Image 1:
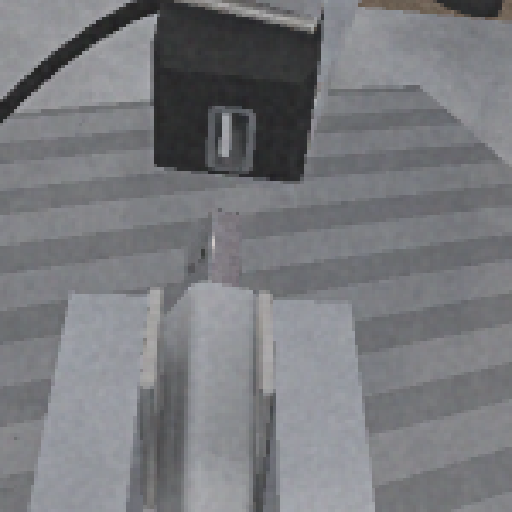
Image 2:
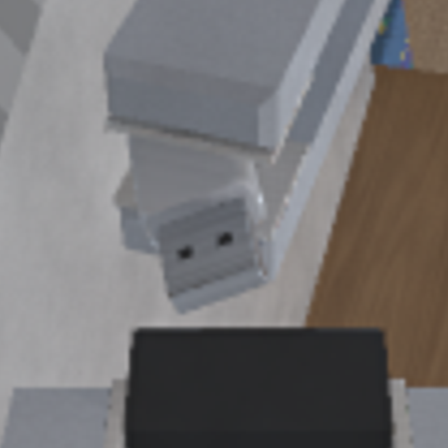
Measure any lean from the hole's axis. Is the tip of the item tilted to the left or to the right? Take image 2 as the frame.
The tip is tilted to the right.
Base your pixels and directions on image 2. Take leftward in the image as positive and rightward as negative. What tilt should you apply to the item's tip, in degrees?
10°
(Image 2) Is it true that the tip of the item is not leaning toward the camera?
Yes
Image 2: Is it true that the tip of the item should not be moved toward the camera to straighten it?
No
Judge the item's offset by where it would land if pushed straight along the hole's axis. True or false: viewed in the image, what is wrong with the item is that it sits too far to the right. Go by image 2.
False
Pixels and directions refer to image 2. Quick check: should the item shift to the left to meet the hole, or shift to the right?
It should shift to the right.
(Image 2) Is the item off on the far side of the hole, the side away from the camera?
Yes
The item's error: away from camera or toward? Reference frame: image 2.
Away from the camera.
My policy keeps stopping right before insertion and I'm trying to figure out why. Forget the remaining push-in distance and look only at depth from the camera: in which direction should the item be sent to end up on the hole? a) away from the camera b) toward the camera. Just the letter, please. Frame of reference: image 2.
b
